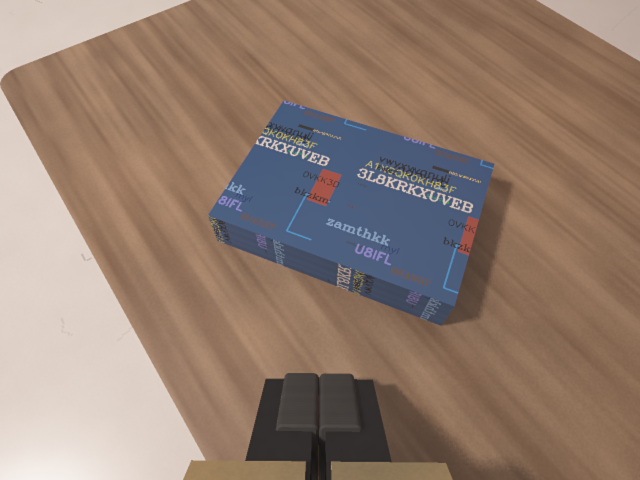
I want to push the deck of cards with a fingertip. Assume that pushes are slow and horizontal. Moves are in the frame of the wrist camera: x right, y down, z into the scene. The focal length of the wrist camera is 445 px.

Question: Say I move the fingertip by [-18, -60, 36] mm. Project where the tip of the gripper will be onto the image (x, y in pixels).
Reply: [272, 204]

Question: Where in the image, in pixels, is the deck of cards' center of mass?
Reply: [354, 202]

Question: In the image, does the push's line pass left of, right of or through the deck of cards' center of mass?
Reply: Left of it

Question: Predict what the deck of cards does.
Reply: It slides, and turns clockwise by about 30° (seen from above).

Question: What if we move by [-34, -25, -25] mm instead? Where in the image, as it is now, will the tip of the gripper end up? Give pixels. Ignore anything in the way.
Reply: [173, 330]
